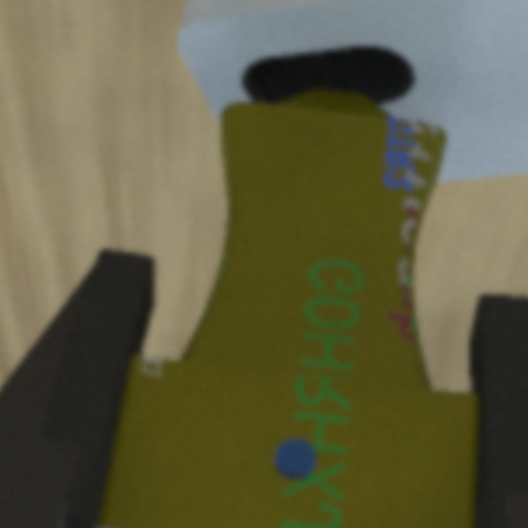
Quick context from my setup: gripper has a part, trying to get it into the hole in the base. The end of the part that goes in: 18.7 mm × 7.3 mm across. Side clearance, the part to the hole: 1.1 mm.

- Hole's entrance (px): (327, 80)
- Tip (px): (337, 99)
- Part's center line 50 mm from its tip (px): (296, 454)
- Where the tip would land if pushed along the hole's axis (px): (337, 98)
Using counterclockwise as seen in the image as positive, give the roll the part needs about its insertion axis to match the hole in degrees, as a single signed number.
20.6
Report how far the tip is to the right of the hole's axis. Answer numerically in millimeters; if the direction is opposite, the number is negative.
2
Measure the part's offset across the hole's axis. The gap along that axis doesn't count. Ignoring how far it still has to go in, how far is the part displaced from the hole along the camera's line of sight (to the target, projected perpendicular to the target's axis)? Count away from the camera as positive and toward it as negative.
+3 mm
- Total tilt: 0.8 degrees
